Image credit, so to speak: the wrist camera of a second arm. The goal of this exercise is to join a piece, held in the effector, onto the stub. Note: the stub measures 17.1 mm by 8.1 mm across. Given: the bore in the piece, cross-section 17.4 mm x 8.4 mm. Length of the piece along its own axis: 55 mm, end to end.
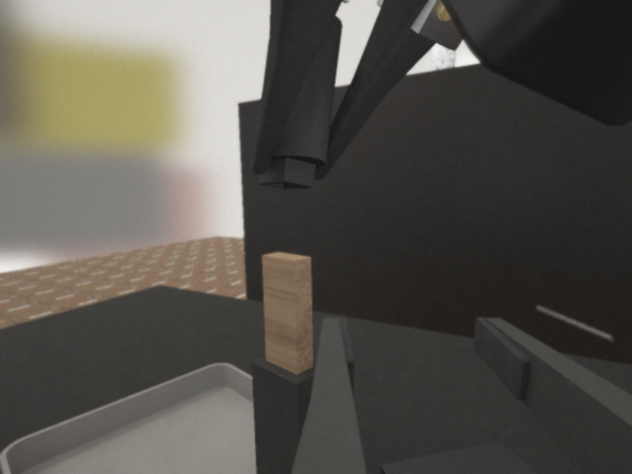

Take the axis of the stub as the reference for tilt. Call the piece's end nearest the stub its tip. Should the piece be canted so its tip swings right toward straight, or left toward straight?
Right

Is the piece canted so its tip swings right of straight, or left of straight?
Left

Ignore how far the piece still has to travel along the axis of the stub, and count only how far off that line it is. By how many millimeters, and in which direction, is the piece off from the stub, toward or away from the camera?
7.5 mm away from the camera

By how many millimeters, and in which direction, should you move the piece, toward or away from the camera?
7.5 mm toward the camera

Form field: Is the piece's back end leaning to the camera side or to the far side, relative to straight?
The back end leans 7° to the far side.
